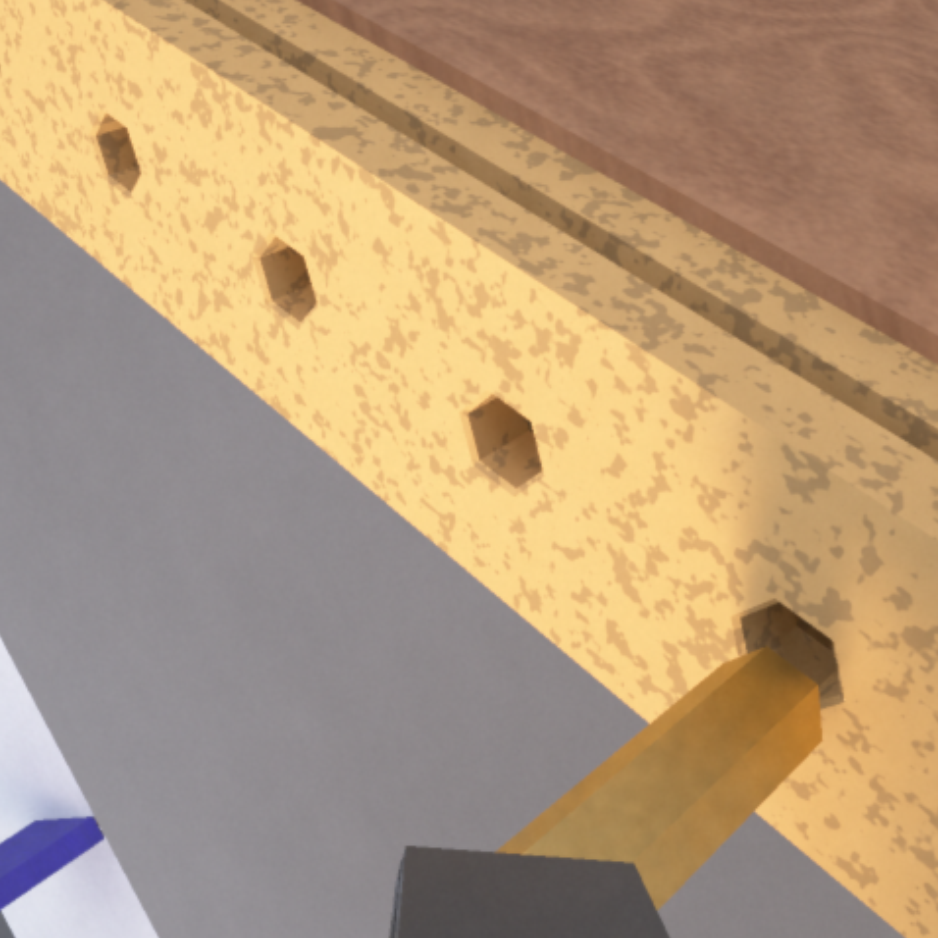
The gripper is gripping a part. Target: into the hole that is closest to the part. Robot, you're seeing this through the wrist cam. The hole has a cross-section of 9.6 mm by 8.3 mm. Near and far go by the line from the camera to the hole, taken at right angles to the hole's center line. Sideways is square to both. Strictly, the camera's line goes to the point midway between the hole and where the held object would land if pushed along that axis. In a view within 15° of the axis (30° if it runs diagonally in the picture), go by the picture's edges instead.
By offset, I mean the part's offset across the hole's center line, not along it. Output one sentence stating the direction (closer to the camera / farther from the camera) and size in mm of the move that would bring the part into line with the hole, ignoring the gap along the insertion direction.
Move it 1.9 mm closer to the camera.
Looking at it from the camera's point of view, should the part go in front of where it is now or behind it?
front
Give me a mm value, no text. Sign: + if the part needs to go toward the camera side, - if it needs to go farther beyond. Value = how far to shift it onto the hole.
1.9
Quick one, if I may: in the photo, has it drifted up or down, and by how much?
Down, 1.6 mm
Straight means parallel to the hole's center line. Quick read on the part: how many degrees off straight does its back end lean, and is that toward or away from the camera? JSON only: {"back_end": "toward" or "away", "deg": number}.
{"back_end": "toward", "deg": 10}
